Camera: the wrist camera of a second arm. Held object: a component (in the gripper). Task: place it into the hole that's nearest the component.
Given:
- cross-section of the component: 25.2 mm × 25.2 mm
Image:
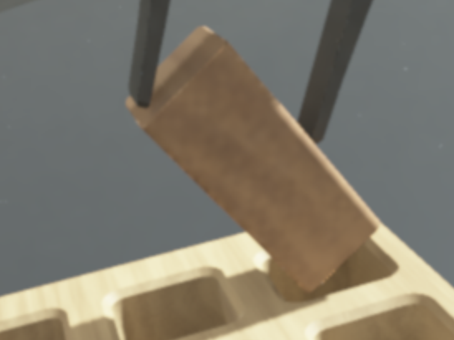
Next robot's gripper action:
Tilt the component's back end 30° to the right and 10° away from the viewer, pivoting on its tip. Shift the component 1.6 mm to the left and 3.7 mm away from the viewer. Then push it straight in.

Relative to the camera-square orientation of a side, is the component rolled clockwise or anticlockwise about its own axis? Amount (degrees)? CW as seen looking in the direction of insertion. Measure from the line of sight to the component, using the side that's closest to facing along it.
1° anticlockwise
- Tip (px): (327, 242)
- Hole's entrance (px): (324, 262)
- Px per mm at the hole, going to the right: 3.7
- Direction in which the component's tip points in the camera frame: [0.60, 0.56, 0.58]
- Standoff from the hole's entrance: 7.8 mm
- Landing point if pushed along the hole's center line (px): (330, 268)
